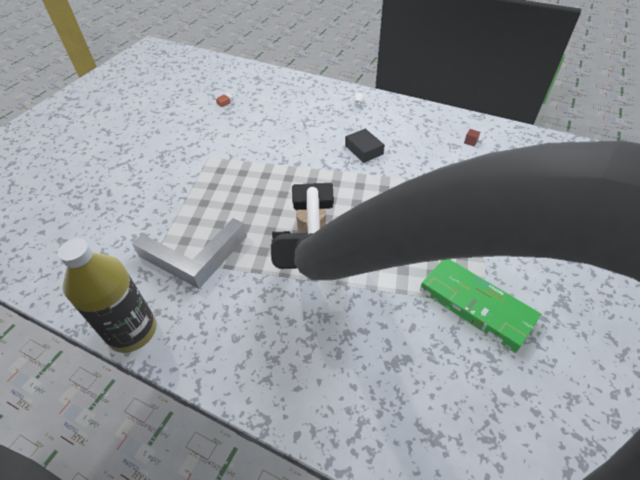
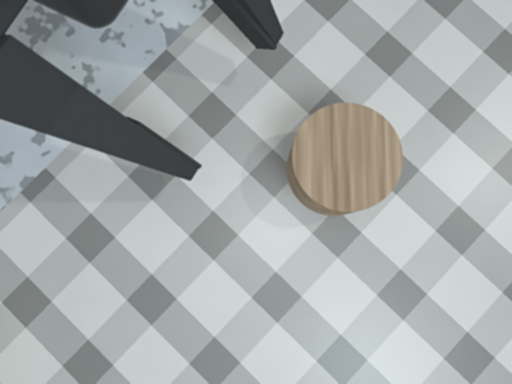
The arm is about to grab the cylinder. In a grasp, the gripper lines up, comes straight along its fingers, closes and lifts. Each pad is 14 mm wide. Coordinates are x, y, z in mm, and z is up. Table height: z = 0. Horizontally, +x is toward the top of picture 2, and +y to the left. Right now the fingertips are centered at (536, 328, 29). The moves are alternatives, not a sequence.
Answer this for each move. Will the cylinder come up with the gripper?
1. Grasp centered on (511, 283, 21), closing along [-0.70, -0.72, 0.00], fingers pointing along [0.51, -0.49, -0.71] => Yes
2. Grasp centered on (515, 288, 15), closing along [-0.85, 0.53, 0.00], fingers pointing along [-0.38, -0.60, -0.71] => Yes
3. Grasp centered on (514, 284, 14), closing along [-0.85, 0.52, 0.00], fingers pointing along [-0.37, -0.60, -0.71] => Yes
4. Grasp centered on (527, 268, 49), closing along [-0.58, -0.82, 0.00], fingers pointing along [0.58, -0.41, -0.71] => No
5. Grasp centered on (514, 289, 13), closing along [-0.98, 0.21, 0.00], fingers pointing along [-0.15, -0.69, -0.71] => Yes
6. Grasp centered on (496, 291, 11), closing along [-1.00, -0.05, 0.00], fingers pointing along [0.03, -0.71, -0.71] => No
